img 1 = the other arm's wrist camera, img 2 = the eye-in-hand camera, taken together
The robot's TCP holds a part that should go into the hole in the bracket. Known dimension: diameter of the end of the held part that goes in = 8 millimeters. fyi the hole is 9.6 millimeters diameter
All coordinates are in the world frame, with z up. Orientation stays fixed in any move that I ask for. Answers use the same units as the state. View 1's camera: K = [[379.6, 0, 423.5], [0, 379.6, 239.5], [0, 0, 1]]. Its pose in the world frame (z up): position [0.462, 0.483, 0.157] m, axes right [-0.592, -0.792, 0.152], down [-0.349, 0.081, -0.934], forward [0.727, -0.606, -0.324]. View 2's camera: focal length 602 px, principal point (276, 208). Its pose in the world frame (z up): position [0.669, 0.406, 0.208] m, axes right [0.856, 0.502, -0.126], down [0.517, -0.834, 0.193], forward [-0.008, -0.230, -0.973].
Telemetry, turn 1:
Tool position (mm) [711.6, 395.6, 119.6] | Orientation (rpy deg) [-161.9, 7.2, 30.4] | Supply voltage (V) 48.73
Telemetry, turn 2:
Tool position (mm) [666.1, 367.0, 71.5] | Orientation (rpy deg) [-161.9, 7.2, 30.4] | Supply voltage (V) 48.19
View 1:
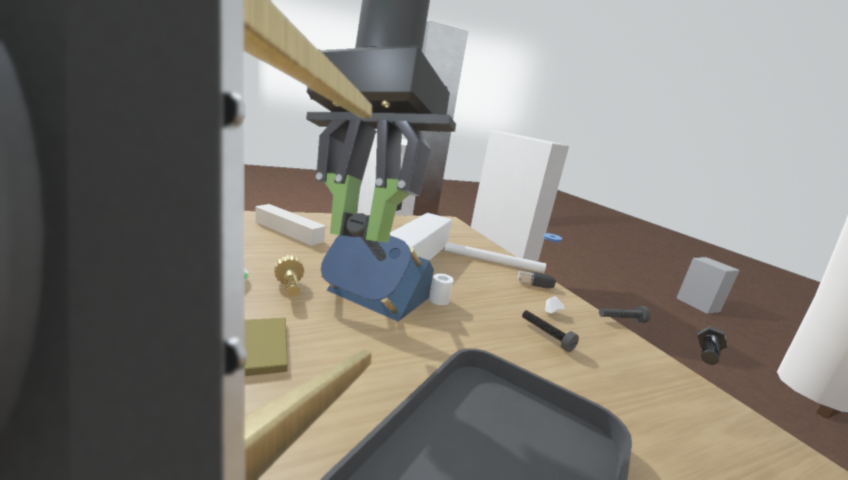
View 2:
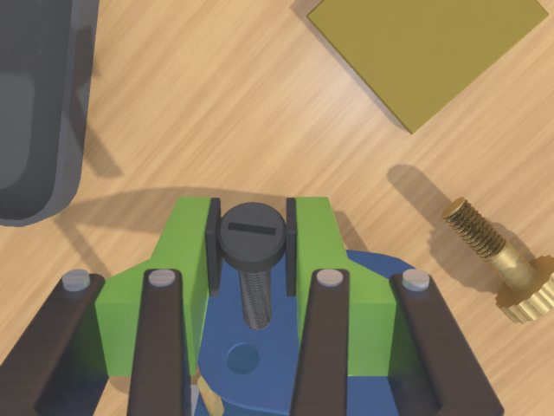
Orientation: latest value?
[-161.9, 7.2, 30.4]

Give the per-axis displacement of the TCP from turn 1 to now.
[-45.5, -28.6, -48.1]

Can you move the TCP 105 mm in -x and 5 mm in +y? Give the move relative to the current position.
[-105.0, 5.0, 0.0]

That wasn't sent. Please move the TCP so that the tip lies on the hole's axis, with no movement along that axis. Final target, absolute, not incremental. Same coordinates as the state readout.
[665.9, 360.0, 77.9]
